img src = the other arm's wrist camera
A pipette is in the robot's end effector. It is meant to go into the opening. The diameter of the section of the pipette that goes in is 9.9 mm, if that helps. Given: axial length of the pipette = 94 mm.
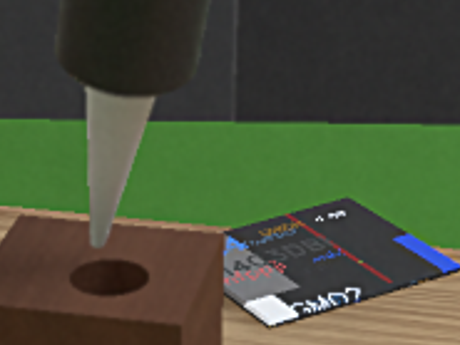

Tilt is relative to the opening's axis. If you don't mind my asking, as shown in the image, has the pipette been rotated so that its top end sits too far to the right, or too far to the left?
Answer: Its top end sits 8° too far to the right.
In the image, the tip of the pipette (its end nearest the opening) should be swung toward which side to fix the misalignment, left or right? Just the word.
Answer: right
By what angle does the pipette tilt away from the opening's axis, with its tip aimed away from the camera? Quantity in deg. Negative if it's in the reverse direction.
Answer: +11
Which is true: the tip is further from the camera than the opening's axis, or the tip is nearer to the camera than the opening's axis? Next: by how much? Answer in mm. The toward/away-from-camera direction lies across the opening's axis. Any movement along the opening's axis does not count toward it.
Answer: further, 4 mm
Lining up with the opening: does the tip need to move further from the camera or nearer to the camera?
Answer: nearer
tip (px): (97, 243)
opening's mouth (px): (109, 277)
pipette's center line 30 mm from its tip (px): (127, 47)
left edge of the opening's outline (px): (69, 278)
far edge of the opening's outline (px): (108, 259)
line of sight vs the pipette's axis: 53°
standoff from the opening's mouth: 3 mm
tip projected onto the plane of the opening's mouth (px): (98, 264)
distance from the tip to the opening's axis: 4 mm
